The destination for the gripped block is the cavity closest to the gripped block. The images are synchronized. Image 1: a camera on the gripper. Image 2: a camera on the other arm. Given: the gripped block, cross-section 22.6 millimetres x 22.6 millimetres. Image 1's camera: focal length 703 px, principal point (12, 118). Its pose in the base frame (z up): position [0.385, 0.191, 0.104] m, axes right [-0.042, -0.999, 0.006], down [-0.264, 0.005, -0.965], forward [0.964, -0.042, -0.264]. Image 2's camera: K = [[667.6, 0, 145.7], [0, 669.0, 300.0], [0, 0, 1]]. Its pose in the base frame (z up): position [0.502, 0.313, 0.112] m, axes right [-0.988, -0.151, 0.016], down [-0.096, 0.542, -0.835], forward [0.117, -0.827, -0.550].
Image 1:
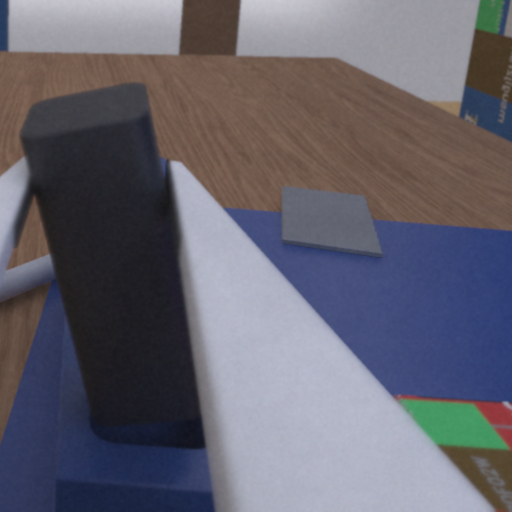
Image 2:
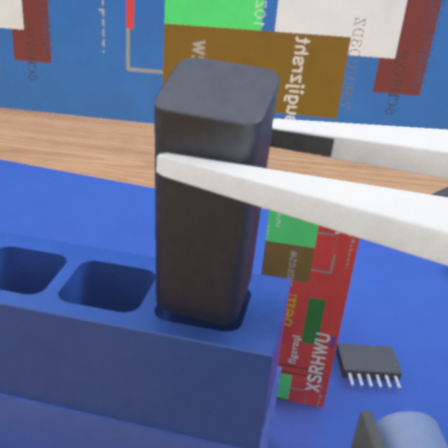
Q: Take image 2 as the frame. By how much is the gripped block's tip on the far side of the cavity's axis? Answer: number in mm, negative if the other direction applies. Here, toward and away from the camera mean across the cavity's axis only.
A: 0
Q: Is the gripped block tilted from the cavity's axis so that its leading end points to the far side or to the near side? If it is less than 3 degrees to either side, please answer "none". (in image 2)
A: far side
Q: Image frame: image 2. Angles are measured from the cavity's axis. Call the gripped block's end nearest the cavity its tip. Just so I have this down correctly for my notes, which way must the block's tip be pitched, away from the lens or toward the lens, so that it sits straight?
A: Toward
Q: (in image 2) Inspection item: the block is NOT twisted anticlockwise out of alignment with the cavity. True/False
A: True
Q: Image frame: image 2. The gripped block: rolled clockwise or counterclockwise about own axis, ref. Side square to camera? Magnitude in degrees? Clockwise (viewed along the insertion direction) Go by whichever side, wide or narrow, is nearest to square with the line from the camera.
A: 14 degrees clockwise
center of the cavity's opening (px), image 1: (148, 404)
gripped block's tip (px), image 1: (147, 384)
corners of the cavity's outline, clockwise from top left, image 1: (89, 365), (199, 373), (219, 451), (89, 441)
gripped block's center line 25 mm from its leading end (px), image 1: (123, 278)
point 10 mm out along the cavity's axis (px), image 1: (151, 362)
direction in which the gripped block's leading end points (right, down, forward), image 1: [0.24, 0.93, 0.27]
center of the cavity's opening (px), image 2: (203, 302)
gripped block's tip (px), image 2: (204, 288)
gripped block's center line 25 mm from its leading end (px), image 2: (209, 218)
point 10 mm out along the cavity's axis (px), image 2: (206, 271)
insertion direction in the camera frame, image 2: [-0.02, 0.84, 0.55]
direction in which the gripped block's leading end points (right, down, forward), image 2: [0.02, 0.67, 0.74]
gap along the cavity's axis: 5 mm
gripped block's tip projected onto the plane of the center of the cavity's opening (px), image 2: (203, 303)
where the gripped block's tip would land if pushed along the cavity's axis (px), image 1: (146, 404)
